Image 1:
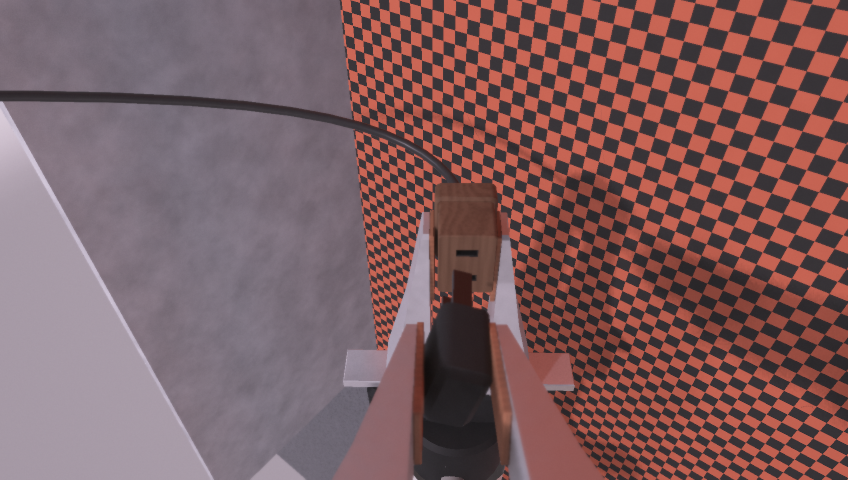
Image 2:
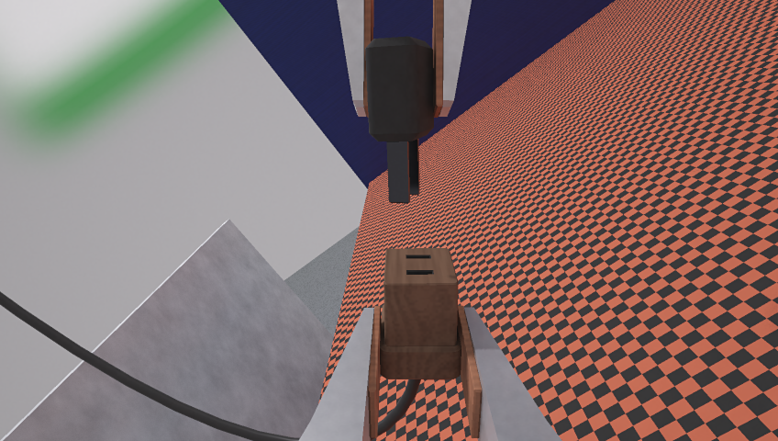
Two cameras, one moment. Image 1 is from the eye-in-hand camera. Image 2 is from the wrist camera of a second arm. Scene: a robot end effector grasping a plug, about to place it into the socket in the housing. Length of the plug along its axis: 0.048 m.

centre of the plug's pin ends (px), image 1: (456, 285)
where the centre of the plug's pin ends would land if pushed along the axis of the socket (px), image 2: (405, 254)
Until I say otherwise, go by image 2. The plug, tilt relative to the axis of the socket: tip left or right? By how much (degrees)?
1° right
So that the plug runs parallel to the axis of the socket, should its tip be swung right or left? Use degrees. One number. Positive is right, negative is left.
-1
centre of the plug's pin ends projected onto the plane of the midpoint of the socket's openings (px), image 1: (455, 248)
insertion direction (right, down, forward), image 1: [0.03, -0.67, 0.74]
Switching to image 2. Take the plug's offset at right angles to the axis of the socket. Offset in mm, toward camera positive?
-9 mm
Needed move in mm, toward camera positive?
9 mm
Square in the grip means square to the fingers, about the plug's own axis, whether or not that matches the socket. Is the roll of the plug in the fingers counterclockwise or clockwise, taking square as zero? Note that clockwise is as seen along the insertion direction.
clockwise
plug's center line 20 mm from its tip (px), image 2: (403, 134)
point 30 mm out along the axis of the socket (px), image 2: (419, 169)
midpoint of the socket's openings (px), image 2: (419, 264)
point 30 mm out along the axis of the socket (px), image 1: (468, 328)
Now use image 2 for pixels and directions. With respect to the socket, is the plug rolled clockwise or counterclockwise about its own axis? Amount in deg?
16° clockwise
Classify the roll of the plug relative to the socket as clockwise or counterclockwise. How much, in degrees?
16° clockwise
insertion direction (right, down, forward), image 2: [0.01, 0.95, 0.30]
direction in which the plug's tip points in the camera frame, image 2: [0.04, 0.97, 0.25]
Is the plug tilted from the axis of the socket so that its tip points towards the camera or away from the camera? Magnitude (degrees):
3° towards
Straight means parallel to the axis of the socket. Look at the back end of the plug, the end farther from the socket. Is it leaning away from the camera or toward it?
Away
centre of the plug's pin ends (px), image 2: (404, 198)
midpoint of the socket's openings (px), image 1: (466, 265)
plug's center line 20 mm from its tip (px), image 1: (455, 329)
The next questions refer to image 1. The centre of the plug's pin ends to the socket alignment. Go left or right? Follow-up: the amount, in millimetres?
4 mm right
